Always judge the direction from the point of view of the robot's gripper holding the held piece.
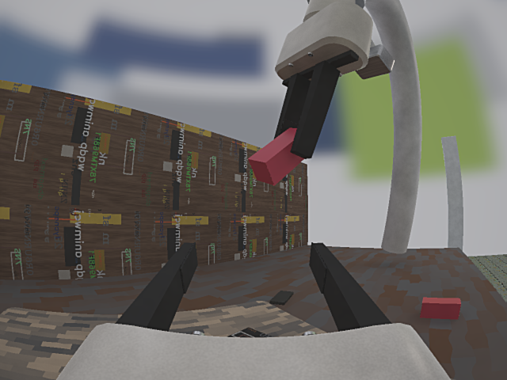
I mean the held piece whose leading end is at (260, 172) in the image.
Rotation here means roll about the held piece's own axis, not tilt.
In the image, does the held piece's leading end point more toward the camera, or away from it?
toward
